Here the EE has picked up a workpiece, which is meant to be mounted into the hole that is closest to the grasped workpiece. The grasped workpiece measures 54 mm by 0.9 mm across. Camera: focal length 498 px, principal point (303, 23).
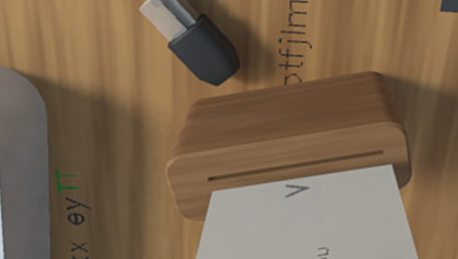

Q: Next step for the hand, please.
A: Move the workpiece 1.9 mm left and 1.2 mm closer to the camera. Then guide it straight in.
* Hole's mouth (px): (295, 165)
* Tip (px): (301, 178)
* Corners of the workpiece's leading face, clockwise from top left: (217, 190), (386, 164), (387, 167), (217, 192)
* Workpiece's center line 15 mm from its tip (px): (301, 214)
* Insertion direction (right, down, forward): [-0.01, -0.34, 0.94]
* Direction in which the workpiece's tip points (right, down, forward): [-0.01, -0.34, 0.94]
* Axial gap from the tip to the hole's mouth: 4.7 mm
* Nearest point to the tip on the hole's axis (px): (295, 175)
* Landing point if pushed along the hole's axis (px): (301, 169)
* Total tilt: 0°
